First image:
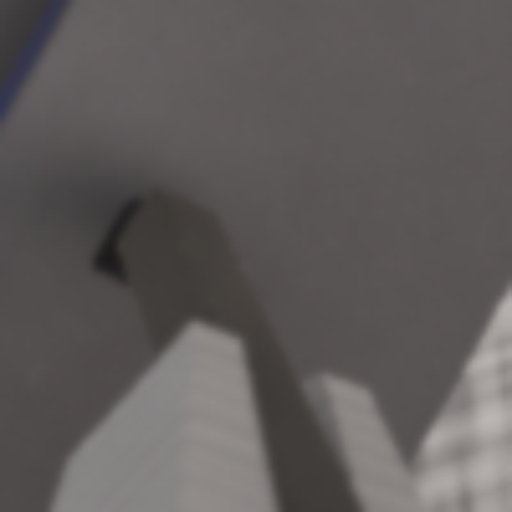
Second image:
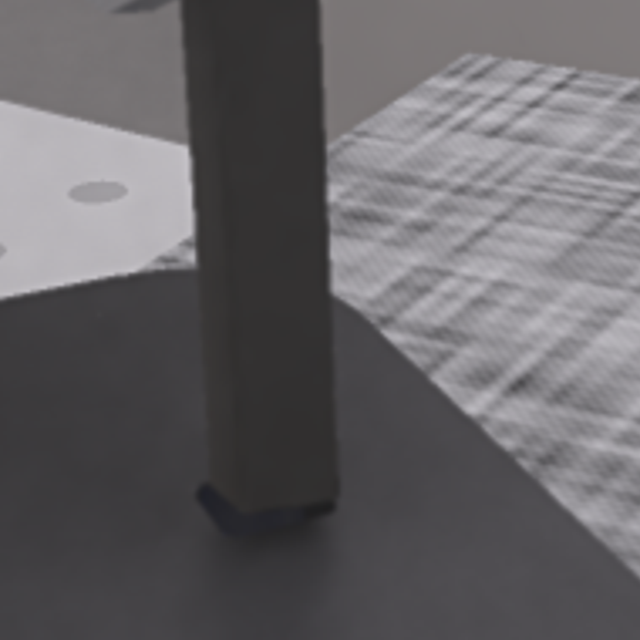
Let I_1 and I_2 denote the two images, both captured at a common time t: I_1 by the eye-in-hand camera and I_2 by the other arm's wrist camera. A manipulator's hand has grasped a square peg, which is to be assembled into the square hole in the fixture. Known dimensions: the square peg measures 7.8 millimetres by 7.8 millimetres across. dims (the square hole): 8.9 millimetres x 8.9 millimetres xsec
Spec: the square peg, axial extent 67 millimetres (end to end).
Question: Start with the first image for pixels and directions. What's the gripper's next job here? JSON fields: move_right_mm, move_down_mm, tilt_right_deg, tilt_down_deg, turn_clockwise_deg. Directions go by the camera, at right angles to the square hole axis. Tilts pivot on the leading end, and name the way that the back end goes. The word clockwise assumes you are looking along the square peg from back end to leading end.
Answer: {"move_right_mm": -1.5, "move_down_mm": 2.5, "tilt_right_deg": 9, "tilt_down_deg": -5, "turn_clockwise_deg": 0}
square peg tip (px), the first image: [167, 230]
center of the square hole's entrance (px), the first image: [147, 248]
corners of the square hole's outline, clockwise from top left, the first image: [130, 195], [205, 226], [163, 299], [88, 268]
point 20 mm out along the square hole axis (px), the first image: [213, 313]
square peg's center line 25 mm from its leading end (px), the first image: [211, 339]
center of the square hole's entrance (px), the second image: [264, 499]
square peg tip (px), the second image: [274, 493]
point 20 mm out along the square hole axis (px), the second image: [240, 249]
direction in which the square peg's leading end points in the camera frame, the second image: [-0.01, 0.90, 0.43]
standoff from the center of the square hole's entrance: 2 mm
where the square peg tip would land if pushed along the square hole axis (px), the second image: [276, 516]
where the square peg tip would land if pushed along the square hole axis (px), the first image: [161, 224]
